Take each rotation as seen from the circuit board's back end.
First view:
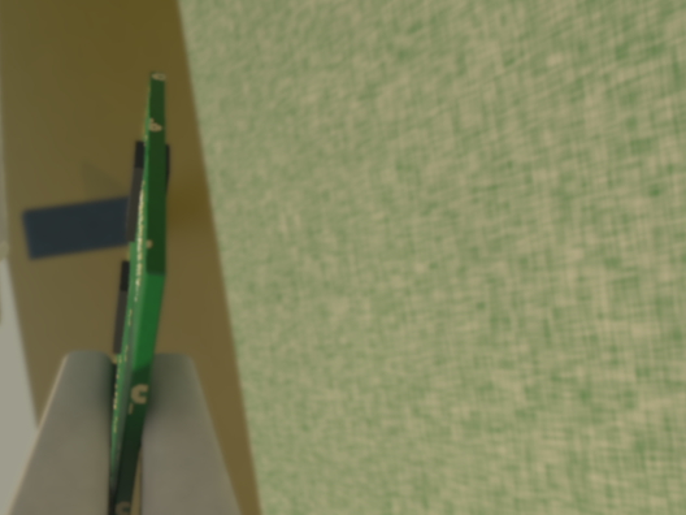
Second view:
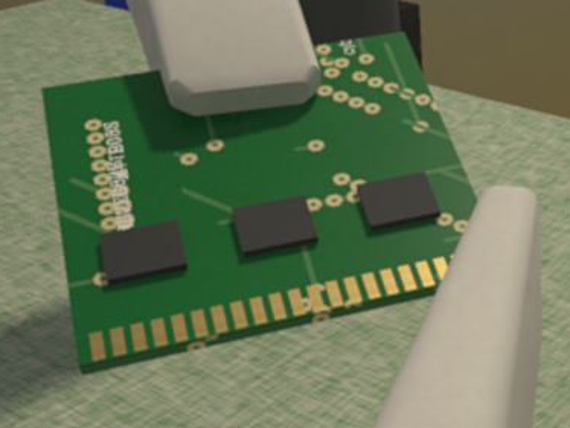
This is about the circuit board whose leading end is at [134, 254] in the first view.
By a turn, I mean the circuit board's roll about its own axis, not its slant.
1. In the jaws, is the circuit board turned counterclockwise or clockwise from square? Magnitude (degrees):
5° clockwise
